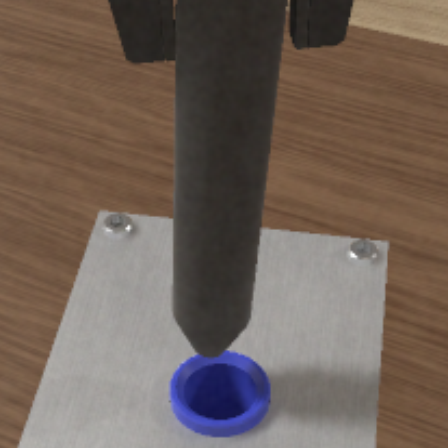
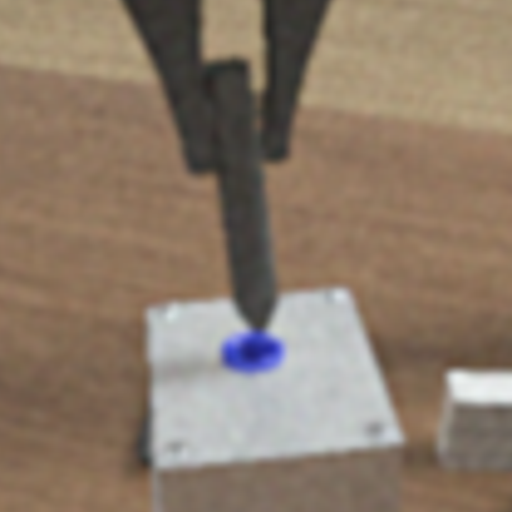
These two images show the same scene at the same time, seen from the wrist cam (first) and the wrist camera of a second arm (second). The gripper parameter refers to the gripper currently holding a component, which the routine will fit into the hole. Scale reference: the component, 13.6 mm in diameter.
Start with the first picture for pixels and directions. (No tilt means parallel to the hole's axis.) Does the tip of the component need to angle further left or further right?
Further right

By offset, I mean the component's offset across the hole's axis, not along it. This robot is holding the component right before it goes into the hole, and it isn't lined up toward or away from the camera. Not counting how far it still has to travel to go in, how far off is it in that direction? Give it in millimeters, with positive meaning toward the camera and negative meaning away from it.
-2.8 mm

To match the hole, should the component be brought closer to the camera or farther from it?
Closer

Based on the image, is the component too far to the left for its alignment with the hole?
Yes

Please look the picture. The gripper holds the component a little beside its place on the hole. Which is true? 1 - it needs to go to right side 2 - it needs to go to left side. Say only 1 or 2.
1

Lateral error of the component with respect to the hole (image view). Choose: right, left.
Left
